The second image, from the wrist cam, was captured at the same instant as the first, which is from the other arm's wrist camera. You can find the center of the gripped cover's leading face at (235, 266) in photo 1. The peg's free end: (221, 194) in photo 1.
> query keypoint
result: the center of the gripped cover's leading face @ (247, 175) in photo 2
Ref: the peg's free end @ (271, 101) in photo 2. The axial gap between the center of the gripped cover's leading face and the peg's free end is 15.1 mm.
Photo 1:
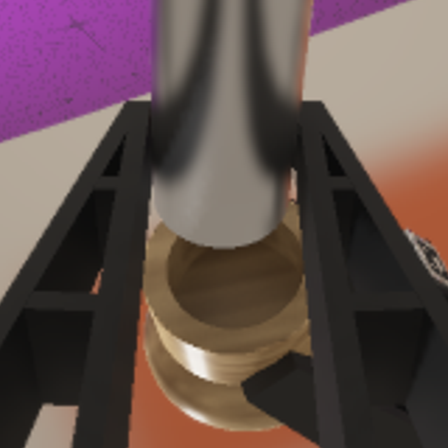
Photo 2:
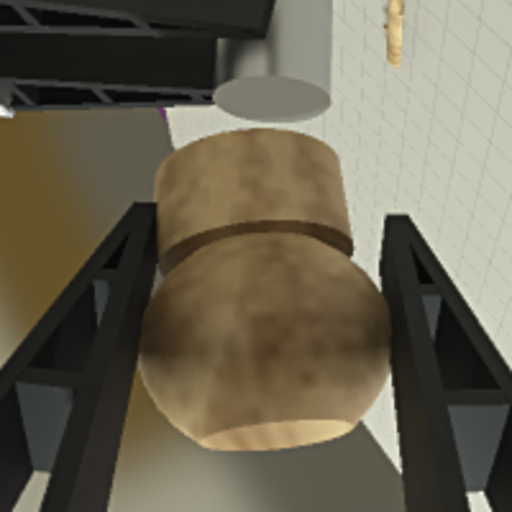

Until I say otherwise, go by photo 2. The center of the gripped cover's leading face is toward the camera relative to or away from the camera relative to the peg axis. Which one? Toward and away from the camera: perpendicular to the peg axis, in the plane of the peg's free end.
Toward
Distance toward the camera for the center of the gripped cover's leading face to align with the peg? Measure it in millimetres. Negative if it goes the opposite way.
-2
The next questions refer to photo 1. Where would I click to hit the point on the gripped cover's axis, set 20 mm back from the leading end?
(243, 311)
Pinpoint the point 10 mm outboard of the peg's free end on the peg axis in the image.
(219, 234)
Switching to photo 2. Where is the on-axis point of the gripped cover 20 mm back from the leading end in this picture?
(259, 284)
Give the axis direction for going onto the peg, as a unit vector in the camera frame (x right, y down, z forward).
[0.04, -0.89, 0.45]
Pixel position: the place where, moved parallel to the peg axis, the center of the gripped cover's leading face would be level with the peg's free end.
(252, 95)
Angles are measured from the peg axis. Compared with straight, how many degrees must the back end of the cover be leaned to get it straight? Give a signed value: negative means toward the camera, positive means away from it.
+10°
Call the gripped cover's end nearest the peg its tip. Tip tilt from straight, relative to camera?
10° away from the camera.
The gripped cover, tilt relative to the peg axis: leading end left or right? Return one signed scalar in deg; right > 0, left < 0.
-8
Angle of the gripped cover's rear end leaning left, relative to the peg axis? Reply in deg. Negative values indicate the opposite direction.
-8
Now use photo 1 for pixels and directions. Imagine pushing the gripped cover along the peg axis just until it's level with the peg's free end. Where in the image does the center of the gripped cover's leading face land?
(239, 208)
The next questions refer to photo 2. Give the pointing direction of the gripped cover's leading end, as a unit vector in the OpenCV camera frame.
[-0.11, -0.80, 0.59]
